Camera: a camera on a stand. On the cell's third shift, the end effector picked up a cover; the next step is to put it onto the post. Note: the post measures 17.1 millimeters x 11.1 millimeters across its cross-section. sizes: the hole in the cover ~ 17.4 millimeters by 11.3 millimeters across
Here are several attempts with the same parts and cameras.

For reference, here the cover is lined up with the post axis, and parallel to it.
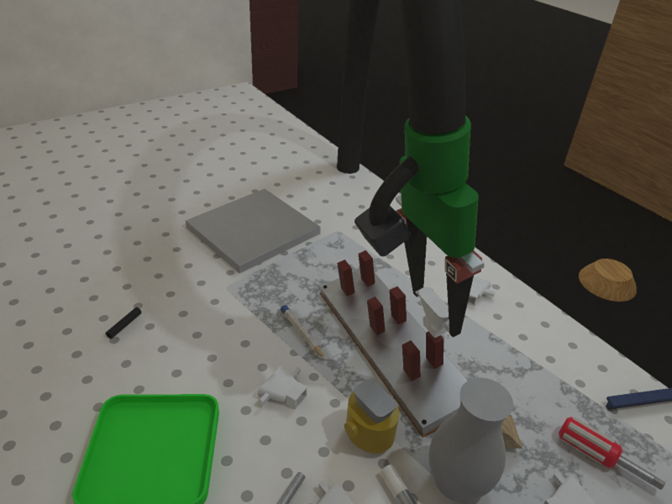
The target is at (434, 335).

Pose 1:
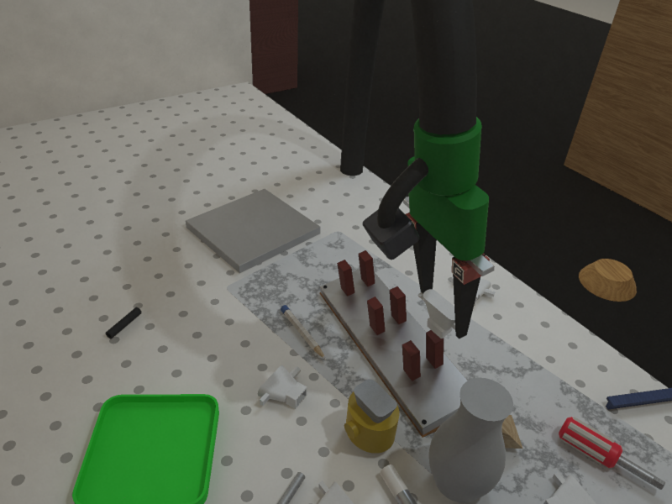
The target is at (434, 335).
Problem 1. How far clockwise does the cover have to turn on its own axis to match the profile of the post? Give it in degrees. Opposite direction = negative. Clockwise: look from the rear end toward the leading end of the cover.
10

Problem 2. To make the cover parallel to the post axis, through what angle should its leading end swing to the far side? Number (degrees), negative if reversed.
-4

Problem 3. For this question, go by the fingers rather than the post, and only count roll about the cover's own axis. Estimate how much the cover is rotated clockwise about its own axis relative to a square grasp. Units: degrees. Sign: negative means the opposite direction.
-10

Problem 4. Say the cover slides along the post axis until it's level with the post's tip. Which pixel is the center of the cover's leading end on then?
(439, 337)

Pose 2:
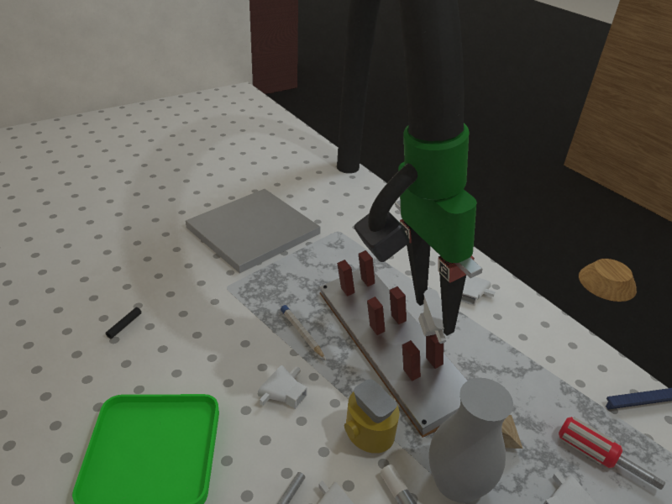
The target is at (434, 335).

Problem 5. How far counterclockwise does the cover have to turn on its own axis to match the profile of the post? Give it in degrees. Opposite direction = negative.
14

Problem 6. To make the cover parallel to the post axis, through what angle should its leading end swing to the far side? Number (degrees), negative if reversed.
-14

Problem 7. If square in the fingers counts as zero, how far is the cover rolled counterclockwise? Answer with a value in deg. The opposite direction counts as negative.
-14

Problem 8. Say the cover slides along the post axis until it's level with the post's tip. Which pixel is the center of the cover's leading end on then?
(428, 330)

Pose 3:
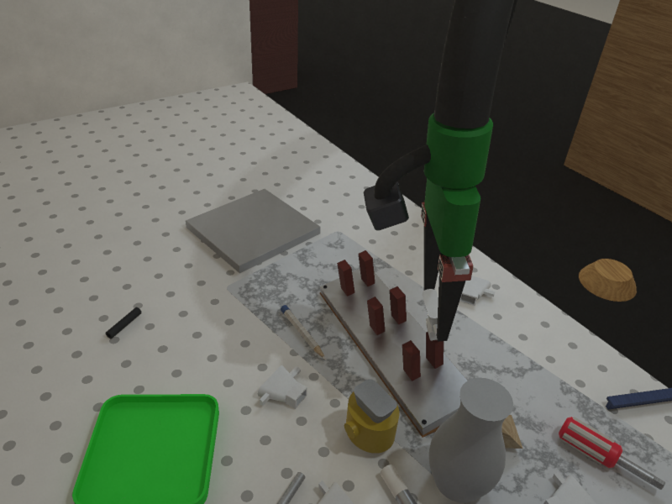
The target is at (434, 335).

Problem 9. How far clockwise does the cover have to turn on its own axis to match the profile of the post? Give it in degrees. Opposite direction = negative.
-23

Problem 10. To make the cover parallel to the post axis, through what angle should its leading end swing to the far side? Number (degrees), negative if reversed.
7

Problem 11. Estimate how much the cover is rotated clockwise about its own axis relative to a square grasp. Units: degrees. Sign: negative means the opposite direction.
0

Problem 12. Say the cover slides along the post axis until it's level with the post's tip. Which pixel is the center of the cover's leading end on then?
(435, 336)

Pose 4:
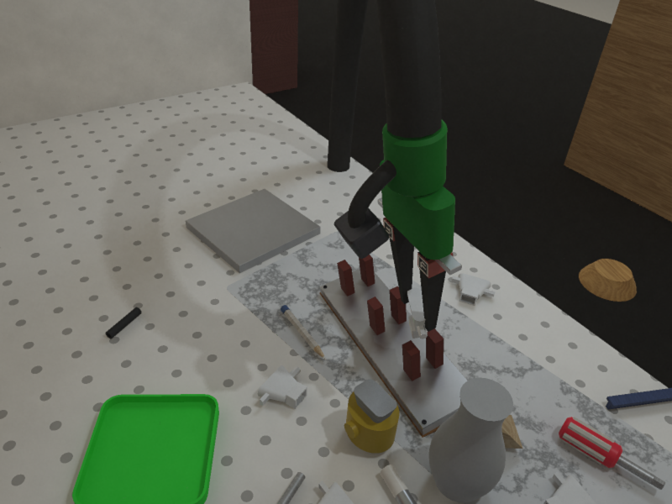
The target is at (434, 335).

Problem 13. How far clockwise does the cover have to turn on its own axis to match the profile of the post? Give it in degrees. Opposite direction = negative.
-23

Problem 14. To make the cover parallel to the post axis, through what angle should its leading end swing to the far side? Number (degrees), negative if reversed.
0

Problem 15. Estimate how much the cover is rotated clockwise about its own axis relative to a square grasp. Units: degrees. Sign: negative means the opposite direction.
23

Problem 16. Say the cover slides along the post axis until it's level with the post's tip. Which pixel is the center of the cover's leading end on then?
(418, 334)
